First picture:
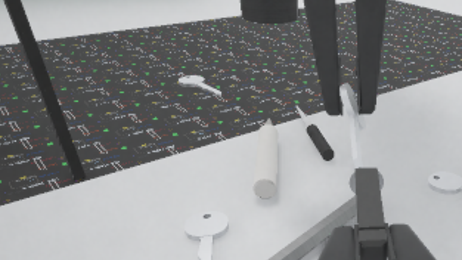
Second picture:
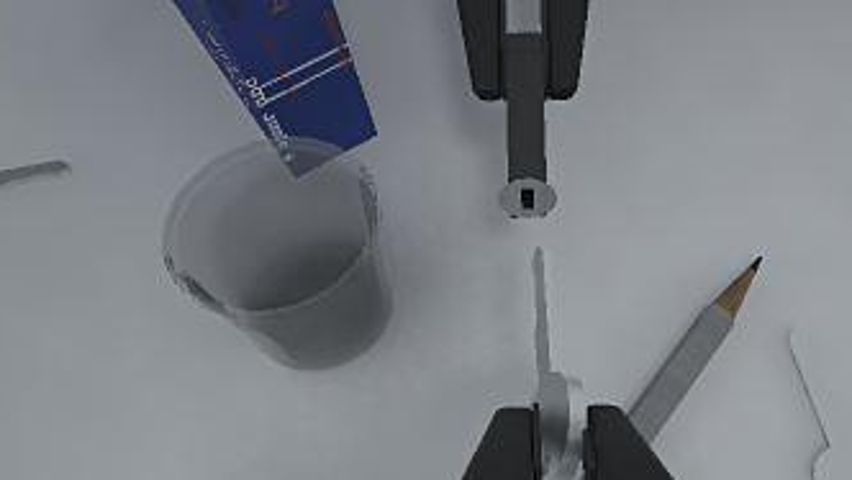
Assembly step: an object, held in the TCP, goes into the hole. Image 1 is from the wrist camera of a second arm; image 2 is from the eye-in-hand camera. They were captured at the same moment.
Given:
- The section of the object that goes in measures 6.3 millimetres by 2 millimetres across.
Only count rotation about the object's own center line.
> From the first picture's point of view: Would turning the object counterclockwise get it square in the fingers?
No

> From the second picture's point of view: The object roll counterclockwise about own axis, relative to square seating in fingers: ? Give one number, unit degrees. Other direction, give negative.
-23

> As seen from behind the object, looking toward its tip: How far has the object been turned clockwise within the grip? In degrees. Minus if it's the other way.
23

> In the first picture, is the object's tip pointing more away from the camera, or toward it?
Toward
